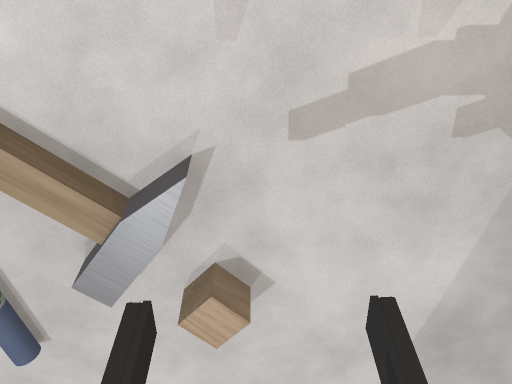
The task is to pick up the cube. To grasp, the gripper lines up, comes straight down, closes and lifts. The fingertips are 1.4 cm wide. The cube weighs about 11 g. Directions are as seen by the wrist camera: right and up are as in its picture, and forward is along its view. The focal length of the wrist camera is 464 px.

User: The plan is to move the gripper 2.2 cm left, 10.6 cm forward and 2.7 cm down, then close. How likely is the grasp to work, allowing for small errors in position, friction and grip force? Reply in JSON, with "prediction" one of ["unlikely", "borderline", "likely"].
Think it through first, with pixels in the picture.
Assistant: Open fingertips: (157, 314) and (277, 311)
Their height above the table: 1.9 cm
Way in: clear.
The fingers overlap it by 0.7 cm from their tips.
Width at the pads: 3.6 cm
Once gripped, the pads press on it head-on.
Weight: about 11 g
Center of mass: (215, 305), 0.0 cm horizontally from the middle of where it's gripped
The pads can hold that.
Answer: {"prediction": "likely"}

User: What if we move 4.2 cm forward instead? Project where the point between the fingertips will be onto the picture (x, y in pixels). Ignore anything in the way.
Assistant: (259, 285)

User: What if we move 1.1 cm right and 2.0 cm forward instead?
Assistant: (293, 298)

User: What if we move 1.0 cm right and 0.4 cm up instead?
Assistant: (294, 299)

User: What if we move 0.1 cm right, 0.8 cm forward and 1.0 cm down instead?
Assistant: (264, 338)

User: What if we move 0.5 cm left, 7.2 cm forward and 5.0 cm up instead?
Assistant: (248, 161)

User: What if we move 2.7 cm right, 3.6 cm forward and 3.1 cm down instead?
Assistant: (332, 370)
